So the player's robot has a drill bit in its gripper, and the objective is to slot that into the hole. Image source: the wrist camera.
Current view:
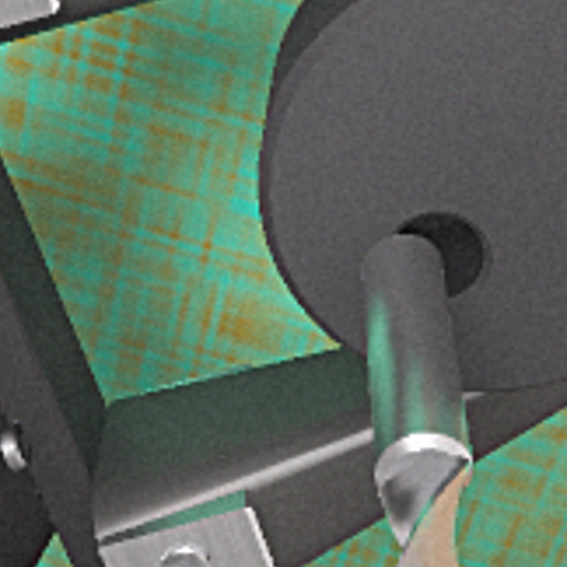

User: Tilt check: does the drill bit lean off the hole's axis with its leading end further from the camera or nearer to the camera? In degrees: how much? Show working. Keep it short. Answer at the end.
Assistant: If it were straight, the drill bit would be seen about 28° from end-on
It's seen about 34° from end-on
Its back end leans 34 - 28 = 6° further from the camera, so its leading end points nearer to the camera
Answer: 6 degrees nearer

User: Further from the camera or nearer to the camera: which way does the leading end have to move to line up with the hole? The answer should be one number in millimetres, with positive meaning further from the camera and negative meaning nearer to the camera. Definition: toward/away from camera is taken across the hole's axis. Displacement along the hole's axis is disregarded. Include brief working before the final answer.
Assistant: Leading end at x=402, y=263, hole at x=437, y=261
Gap along the axis ≈ 0.5 mm
Pushed straight in, it lands at x=402, y=260
Its miss has a component of 4.1 px nearer to the camera
Scale that way ≈ 8.91 px/mm
Offset = 4.1 / 8.91 = 0.5 mm
Answer: 0.5

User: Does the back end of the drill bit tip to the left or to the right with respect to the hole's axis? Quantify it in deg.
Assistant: 1 degree right
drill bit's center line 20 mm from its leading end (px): x=415, y=391
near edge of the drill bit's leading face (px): x=399, y=236
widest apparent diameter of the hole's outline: 96 px
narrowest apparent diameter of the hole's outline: 84 px
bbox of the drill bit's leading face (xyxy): [370, 236, 433, 289]
